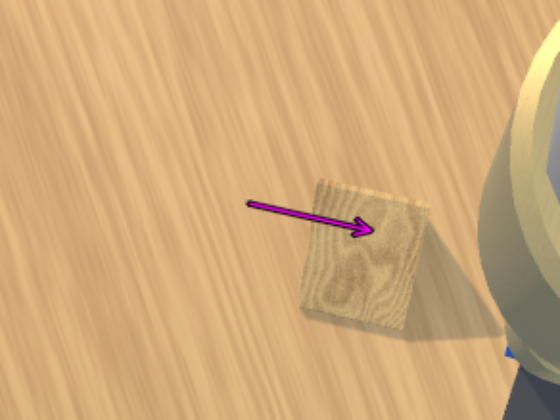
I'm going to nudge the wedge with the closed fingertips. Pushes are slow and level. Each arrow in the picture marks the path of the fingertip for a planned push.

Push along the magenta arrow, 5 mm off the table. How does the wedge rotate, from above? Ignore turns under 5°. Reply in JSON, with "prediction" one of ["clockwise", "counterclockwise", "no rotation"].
{"prediction": "clockwise"}
